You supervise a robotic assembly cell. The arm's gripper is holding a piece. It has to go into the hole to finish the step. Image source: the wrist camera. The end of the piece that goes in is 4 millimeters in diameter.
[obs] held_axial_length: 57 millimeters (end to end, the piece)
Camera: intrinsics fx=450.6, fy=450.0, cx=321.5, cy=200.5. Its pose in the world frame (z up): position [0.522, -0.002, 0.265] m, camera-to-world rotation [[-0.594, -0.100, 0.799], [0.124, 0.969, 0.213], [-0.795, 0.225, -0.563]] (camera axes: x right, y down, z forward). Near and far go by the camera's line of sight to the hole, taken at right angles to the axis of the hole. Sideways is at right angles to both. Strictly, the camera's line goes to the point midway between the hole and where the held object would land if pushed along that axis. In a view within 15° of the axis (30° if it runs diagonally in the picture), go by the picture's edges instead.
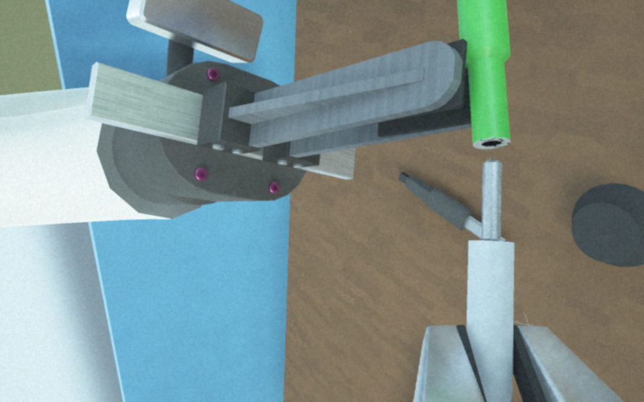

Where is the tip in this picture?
[492, 161]
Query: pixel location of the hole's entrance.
[491, 143]
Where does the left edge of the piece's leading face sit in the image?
[485, 161]
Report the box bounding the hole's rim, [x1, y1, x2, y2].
[481, 140, 501, 146]
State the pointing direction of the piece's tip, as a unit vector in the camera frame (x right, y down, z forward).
[0.06, -0.99, 0.11]
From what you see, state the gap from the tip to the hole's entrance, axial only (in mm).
4 mm
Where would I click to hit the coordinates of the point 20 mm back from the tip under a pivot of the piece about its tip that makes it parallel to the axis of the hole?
[498, 250]
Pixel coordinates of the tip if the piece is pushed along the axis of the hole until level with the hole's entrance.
[491, 143]
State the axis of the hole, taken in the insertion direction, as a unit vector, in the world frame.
[0.25, -0.91, -0.34]
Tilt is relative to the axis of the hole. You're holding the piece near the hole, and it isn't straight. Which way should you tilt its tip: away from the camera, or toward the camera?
away
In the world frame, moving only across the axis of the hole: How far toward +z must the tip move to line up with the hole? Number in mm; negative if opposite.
0
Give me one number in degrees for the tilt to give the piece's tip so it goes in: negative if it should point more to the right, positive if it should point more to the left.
+5°
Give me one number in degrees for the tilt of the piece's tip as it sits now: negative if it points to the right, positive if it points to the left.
-5°
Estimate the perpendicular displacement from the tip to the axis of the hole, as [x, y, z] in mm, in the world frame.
[-0.1, -0.1, 0.1]
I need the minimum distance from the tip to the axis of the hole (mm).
0 mm
